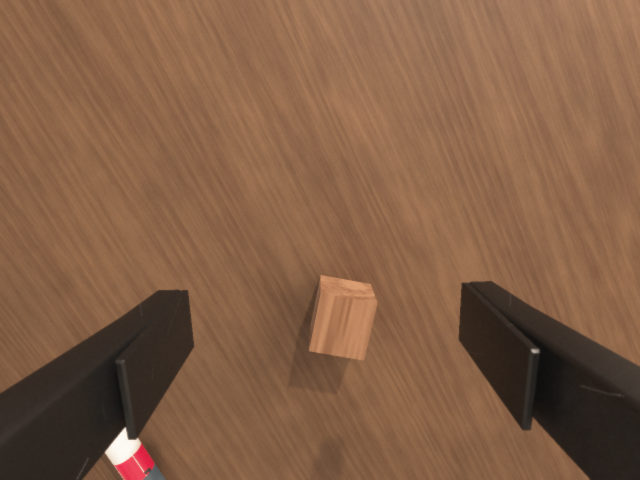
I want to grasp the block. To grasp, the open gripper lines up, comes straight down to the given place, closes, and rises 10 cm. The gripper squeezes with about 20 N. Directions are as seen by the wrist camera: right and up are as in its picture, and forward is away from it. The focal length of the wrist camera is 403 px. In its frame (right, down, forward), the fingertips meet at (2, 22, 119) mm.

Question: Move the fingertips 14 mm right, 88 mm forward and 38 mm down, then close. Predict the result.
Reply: A finger catches its edge, and pushes it aside.
